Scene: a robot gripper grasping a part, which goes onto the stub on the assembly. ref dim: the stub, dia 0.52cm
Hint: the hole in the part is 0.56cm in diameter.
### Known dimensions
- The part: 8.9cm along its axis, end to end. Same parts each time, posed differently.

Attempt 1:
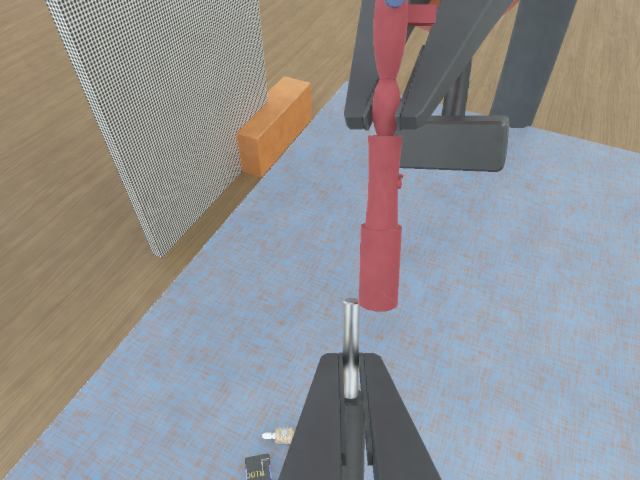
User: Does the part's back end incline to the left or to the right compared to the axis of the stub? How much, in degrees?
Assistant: Right, 1°

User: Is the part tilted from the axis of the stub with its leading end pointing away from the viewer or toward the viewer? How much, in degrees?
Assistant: Away, 2°

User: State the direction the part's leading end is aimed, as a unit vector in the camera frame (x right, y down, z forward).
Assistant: [-0.01, 0.97, 0.26]

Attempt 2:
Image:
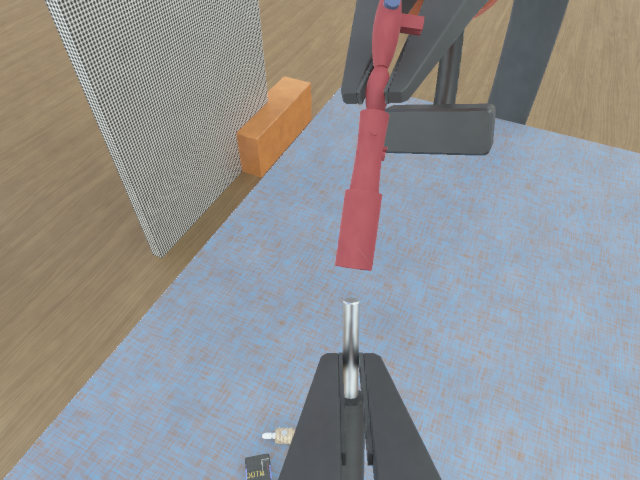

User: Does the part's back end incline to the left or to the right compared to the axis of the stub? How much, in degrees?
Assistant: Right, 7°

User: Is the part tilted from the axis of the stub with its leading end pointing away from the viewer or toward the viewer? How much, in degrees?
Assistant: Toward, 15°

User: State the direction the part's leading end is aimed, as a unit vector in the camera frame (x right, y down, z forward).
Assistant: [-0.14, 0.99, -0.03]

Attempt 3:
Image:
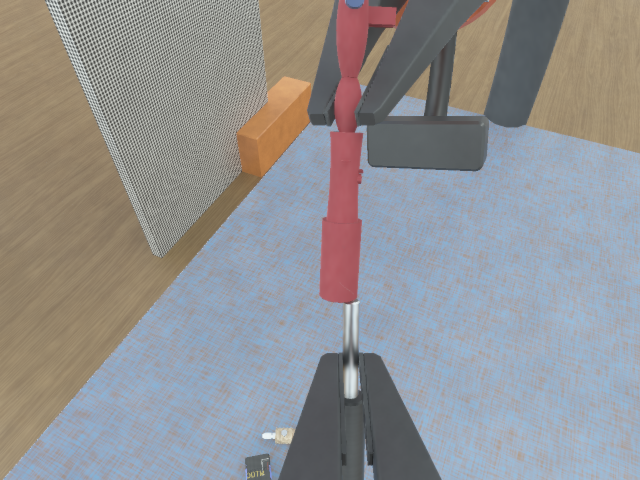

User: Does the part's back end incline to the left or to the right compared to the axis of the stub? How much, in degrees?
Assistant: Right, 3°

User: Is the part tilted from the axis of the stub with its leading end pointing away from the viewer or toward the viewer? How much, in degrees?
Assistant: Away, 1°

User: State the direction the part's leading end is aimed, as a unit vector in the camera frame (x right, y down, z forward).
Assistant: [-0.04, 0.97, 0.25]
